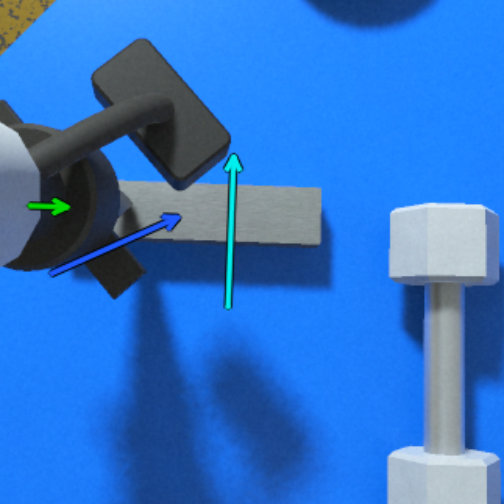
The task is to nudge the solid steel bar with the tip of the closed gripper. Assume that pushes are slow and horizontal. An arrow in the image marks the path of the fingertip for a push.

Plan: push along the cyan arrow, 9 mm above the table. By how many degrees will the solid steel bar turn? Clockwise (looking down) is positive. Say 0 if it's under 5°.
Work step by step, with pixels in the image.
The push goes from [228, 307] to [233, 156].
In the image, it goes mostly up.
The center of mass is at [190, 213].
The push's line passes right of the center of mass.
Pushing up, right of the center of mass, turns it counterclockwise.
Answer: -39
